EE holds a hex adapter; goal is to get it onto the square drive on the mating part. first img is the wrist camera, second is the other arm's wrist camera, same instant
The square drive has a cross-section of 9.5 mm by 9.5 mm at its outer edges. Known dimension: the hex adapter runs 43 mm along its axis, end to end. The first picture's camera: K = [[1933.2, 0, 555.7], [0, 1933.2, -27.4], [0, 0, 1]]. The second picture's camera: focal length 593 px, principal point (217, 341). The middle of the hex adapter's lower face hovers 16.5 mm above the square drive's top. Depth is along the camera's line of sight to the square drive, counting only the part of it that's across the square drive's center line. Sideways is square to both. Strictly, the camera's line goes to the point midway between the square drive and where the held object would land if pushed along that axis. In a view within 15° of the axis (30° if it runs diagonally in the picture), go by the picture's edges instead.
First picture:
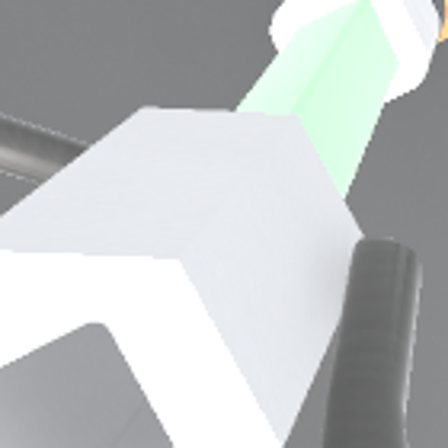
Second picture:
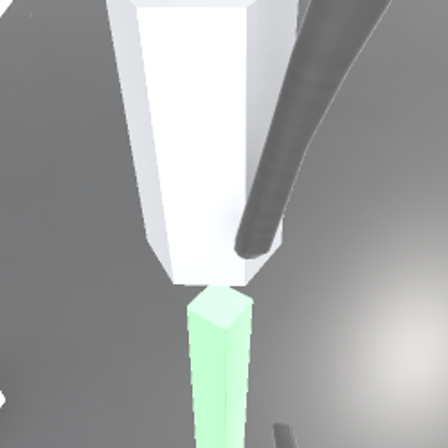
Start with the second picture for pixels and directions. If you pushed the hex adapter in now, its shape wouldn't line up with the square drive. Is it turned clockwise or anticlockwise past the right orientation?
It's turned anticlockwise past it.

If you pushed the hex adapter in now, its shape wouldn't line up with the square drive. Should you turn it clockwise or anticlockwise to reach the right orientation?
Turn it clockwise.

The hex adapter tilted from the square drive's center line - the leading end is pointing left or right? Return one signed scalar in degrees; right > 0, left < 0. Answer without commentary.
2

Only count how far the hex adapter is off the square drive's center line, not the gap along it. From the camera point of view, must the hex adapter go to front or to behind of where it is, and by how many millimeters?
To behind, 1 mm

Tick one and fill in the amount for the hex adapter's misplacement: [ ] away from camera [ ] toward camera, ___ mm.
Toward camera, 1 mm

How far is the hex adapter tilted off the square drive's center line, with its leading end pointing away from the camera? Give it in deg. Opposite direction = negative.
2

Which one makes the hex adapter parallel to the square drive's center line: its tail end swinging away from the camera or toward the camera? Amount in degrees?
Away, 2 deg

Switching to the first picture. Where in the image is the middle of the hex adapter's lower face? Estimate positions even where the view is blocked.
(217, 241)

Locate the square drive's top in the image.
(259, 202)

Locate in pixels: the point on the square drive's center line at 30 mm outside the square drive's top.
(191, 319)

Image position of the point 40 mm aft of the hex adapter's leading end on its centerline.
(77, 422)

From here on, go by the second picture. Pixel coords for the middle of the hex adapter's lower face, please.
(213, 243)

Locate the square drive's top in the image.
(219, 303)

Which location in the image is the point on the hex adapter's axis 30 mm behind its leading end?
(204, 74)

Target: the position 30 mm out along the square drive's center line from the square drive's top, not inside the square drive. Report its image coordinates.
(219, 172)

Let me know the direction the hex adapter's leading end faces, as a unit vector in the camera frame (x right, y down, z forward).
[0.03, 0.60, 0.80]

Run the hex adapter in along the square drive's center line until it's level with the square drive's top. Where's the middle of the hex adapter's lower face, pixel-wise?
(214, 308)

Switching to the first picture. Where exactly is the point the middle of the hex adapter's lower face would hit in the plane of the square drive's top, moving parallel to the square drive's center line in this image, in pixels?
(252, 185)

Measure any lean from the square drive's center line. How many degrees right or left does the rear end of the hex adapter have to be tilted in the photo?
2° right.
